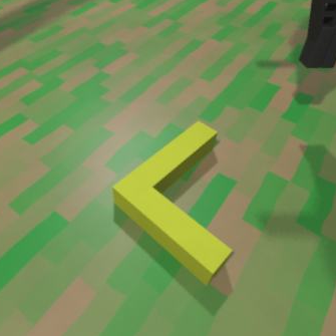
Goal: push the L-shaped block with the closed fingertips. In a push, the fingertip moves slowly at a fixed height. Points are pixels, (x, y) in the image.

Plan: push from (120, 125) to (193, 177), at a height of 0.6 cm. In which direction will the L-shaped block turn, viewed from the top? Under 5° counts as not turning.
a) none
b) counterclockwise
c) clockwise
c
